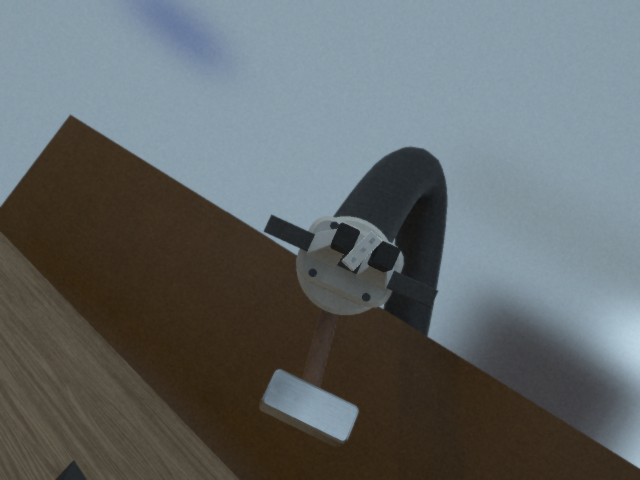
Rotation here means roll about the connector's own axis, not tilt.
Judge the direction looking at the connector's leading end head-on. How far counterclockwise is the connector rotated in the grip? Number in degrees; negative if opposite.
-20
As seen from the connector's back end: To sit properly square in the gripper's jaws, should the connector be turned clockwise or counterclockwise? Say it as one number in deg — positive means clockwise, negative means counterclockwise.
20
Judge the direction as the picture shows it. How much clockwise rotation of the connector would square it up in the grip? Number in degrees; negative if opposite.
-20
